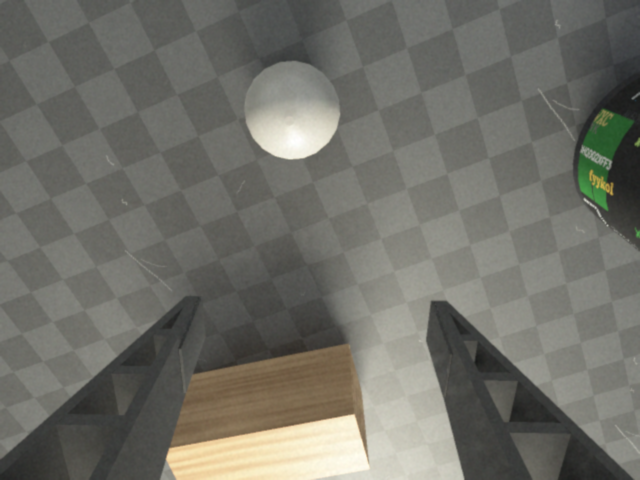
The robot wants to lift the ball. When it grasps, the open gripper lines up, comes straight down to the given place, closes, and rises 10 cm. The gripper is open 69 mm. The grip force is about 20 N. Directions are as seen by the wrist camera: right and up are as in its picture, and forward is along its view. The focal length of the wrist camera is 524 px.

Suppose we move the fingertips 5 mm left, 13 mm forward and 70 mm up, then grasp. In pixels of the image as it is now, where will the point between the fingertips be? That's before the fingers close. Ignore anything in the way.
(301, 101)

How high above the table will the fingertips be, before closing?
18 mm

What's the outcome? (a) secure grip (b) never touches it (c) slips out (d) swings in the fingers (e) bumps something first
a
